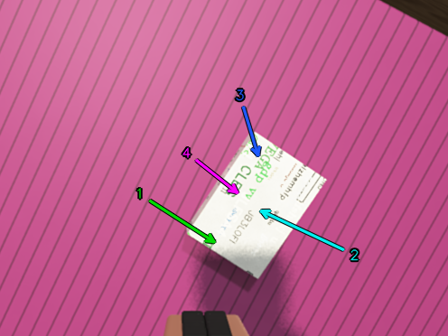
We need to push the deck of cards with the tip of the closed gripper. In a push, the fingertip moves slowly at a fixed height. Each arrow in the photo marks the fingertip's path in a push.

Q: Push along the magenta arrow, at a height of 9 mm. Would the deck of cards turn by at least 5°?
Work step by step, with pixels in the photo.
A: The push goes from (196, 160) to (236, 192).
In the photo, it goes mostly right.
The center of mass is at (253, 204).
The push's line passes through the center of mass.
Pushing right, through the center of mass, slides it with almost no turn.
Answer: No
